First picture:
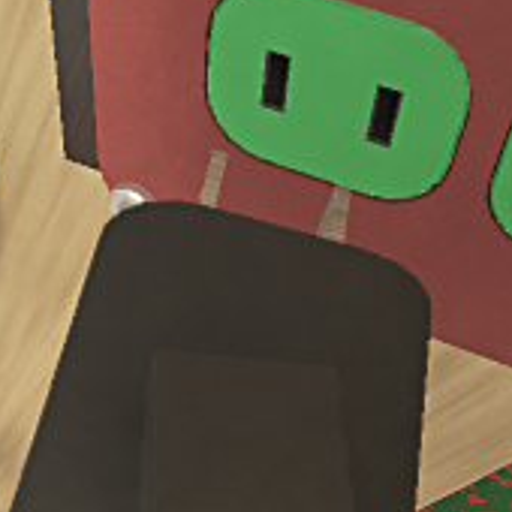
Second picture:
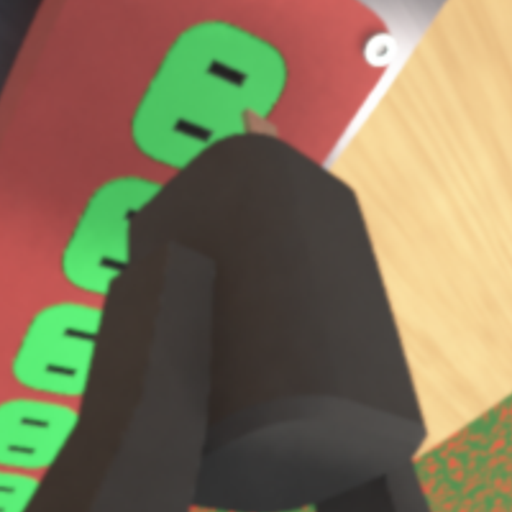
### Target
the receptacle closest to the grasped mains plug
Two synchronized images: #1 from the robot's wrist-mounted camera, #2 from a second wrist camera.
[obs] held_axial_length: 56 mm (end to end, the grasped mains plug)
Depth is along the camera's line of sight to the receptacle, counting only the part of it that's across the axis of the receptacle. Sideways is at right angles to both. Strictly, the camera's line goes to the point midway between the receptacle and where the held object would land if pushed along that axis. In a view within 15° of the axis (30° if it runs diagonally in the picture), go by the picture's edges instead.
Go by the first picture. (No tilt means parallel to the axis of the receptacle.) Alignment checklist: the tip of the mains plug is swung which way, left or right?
left
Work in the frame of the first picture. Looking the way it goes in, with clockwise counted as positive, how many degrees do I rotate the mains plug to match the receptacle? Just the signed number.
-9
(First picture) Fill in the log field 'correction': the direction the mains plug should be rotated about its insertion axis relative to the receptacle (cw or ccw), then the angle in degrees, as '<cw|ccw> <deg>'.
ccw 9
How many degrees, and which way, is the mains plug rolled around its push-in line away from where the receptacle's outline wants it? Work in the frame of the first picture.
9° clockwise.
